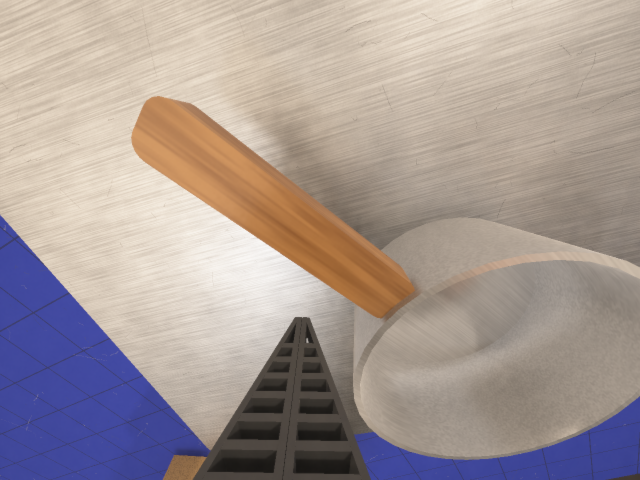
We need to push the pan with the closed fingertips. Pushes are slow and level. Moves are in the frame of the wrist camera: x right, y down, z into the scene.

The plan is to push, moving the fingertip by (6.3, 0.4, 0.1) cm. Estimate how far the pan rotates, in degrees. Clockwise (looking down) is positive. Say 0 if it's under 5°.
0

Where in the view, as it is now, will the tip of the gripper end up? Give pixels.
(410, 330)

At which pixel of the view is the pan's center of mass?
(452, 318)

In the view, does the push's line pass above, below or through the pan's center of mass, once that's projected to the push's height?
Through it

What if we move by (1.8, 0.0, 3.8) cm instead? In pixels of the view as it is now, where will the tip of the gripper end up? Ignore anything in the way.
(330, 305)

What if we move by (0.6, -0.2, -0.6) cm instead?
(312, 324)

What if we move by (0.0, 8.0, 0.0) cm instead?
(302, 462)
